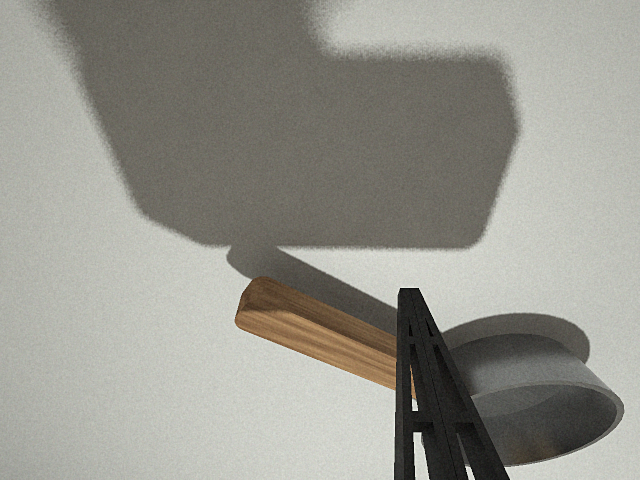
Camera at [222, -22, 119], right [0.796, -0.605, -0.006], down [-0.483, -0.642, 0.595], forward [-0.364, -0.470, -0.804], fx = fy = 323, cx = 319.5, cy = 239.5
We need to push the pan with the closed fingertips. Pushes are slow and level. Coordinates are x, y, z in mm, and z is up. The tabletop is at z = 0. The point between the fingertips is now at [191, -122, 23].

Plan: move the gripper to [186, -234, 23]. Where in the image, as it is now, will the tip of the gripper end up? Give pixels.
[490, 403]

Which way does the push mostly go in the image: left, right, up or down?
down

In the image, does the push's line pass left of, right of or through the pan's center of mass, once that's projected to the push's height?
Through it

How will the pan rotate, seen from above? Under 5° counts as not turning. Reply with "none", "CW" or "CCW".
none
